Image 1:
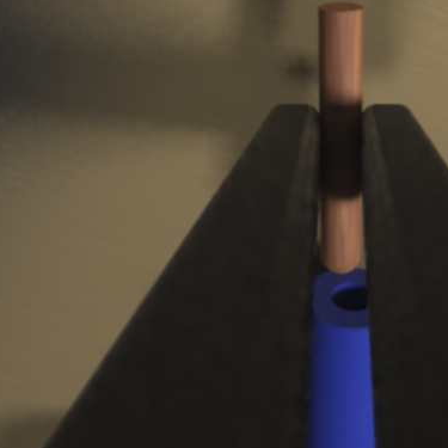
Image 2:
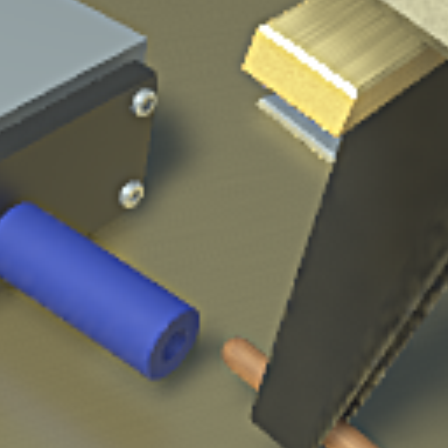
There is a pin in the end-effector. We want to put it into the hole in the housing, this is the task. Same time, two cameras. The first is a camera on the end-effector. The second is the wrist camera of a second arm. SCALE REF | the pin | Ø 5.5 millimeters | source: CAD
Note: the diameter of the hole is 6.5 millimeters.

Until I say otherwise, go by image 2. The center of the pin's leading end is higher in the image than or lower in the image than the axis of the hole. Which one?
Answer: higher
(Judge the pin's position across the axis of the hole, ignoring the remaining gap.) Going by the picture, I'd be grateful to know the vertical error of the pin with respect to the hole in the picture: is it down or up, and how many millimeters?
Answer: Up, 5.1 mm
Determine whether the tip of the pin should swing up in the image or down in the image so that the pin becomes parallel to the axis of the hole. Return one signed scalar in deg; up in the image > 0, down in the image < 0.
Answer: -5
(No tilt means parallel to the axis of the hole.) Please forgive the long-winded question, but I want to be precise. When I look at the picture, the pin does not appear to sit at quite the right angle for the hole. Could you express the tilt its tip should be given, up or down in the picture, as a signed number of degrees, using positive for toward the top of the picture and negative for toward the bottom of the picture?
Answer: -5°
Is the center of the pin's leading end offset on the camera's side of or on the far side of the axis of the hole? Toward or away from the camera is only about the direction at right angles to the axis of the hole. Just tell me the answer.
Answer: camera's side
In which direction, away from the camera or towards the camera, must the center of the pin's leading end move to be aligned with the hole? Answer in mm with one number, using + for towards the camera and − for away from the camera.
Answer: -2.3
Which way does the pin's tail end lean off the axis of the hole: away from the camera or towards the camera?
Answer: away
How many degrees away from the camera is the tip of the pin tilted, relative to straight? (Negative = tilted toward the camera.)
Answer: -9°
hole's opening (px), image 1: (352, 296)
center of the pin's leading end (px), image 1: (340, 270)
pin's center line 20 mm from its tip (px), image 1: (340, 132)
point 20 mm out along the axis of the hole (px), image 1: (360, 180)
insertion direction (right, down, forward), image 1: [-0.04, 0.86, 0.51]
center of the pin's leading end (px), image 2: (225, 343)
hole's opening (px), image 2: (174, 345)
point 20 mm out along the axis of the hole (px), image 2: (265, 407)
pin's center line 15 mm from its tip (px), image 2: (294, 399)
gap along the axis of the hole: 8.7 mm
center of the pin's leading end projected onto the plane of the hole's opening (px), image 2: (186, 317)
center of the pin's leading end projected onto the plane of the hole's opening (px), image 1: (338, 319)
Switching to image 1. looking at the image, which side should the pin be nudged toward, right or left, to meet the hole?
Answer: right
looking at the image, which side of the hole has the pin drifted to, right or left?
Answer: left
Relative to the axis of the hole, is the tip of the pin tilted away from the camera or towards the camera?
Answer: towards
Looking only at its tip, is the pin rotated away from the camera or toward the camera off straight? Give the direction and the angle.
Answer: Toward the camera, 10°
